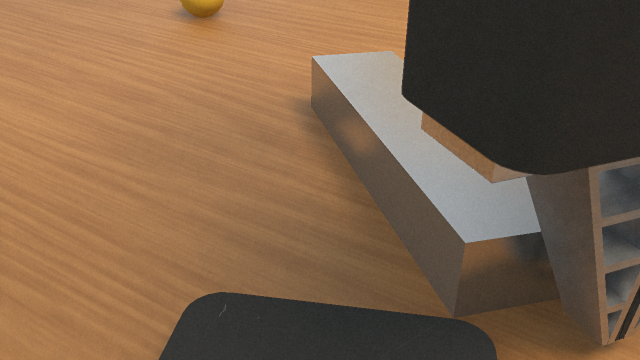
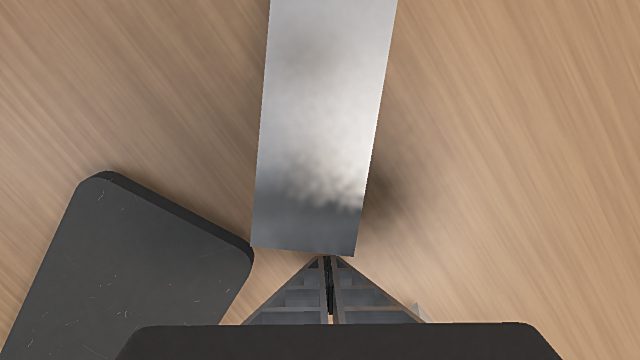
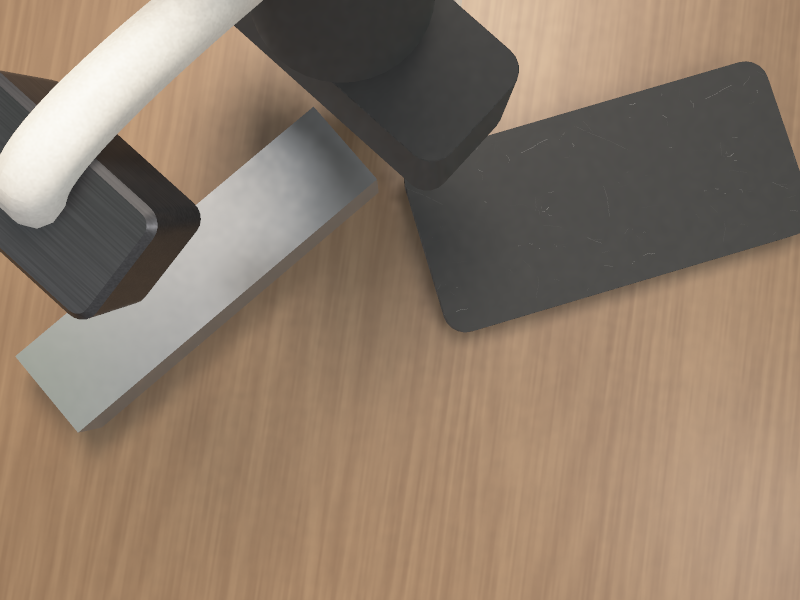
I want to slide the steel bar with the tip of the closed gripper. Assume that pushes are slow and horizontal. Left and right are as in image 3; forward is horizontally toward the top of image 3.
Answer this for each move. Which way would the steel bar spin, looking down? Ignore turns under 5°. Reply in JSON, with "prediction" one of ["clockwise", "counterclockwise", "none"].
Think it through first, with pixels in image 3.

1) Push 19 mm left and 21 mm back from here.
Center of mass: (205, 270)
Path: (360, 107) to (313, 157)
Looking along the push, its line passes 1 mm right of the center of mass.
That leaves almost no lever to turn it.
Answer: {"prediction": "none"}
